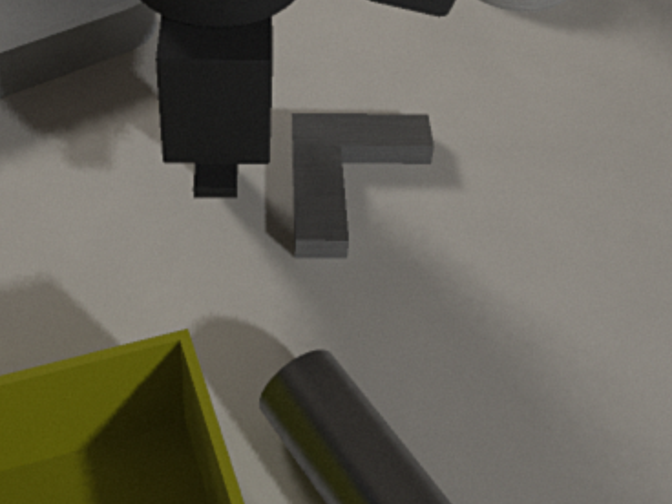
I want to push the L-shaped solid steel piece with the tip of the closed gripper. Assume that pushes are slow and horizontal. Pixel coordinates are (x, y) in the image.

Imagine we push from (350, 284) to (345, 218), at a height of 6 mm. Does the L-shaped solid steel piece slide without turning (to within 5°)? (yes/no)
yes

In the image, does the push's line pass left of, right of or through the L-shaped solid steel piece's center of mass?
Through it

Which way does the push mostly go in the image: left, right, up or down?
up
